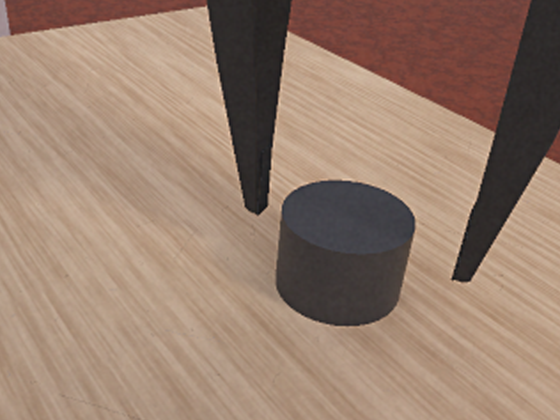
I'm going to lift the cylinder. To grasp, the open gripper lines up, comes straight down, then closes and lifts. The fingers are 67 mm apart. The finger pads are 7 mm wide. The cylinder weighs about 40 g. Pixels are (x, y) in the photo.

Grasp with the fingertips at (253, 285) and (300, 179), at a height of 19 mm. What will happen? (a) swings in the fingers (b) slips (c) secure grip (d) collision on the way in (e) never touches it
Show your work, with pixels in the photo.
Way in: clear.
The fingers overlap it by 10 mm from their tips.
They meet a corner or a slope.
That's too steep for friction to hold.
Answer: b
